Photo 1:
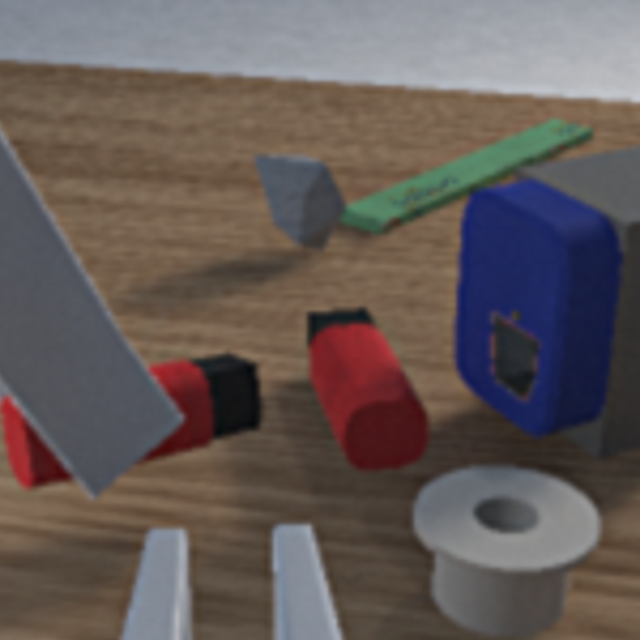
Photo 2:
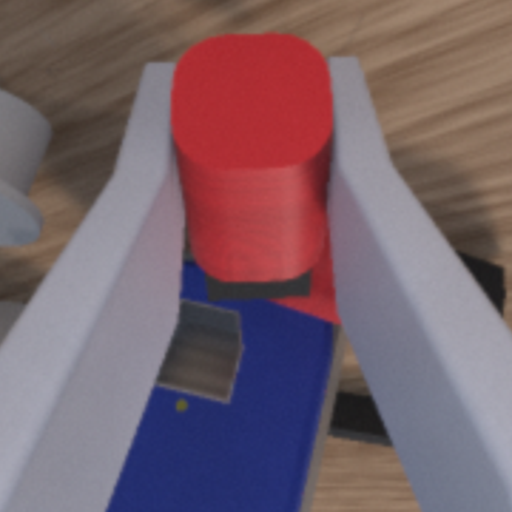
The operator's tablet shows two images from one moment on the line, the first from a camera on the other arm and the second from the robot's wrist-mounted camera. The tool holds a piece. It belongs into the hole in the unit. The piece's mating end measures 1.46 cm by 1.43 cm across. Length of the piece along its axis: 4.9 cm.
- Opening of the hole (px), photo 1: [513, 359]
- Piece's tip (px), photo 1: [247, 390]
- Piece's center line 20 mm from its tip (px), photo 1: [156, 411]
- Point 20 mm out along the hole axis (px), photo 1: [436, 379]
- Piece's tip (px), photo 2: [258, 250]
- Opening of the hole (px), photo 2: [198, 348]
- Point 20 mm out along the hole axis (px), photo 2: [188, 313]
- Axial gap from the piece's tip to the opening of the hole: 57.3 mm
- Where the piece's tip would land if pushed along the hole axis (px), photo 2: [272, 364]
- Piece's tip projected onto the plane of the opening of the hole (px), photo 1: [475, 335]

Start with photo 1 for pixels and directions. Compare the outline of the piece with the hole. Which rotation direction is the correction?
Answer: Clockwise

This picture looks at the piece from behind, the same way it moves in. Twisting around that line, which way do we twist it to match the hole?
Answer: Clockwise.

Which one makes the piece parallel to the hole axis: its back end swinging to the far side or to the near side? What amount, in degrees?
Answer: 1.5° to the near side

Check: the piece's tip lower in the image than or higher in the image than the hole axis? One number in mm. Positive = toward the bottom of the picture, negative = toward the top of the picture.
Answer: -7.2

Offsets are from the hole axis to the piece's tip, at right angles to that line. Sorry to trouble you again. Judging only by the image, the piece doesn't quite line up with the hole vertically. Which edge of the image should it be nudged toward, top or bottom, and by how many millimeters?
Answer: Bottom, 7.2 mm

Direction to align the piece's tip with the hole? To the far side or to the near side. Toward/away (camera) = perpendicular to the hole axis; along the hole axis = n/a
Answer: Near side

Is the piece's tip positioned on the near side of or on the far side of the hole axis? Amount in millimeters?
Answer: 12.2 mm to the far side

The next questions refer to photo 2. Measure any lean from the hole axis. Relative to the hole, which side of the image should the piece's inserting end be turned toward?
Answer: Right

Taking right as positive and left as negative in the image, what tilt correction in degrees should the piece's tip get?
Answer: 1.6°
